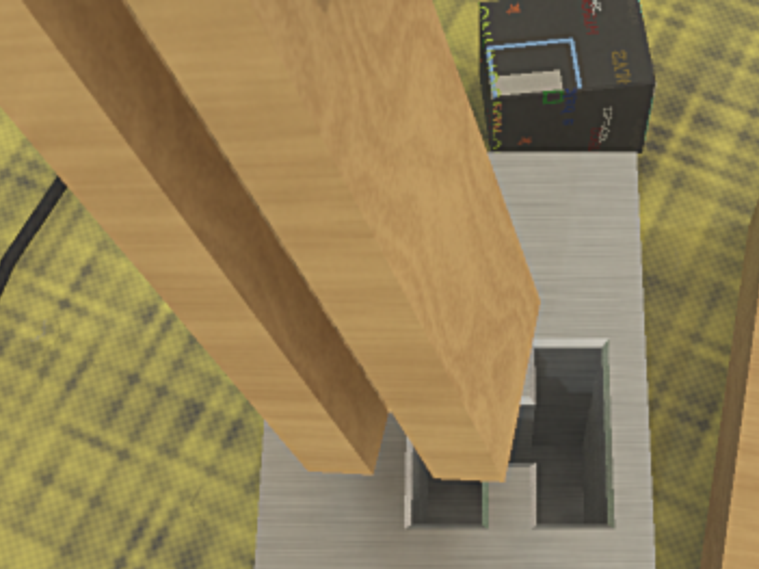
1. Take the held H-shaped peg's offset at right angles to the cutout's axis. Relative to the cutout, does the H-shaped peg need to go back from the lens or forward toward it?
Forward toward the lens, 1.3 mm.
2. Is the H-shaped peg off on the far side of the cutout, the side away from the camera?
Yes
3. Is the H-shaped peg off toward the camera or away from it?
away
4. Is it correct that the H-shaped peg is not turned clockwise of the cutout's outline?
No
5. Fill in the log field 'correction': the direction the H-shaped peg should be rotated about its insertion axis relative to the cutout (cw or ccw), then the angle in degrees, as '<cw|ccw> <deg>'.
ccw 9.9
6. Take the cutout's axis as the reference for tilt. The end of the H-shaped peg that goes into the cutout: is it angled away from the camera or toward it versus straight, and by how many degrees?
Toward the camera, 8.4°
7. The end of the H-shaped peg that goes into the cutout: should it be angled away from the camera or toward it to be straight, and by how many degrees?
Away from the camera, 8.4°
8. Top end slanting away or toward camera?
away
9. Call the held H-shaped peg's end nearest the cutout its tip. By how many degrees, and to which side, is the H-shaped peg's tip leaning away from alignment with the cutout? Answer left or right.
14.1 degrees, right
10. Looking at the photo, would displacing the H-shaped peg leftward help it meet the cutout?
No
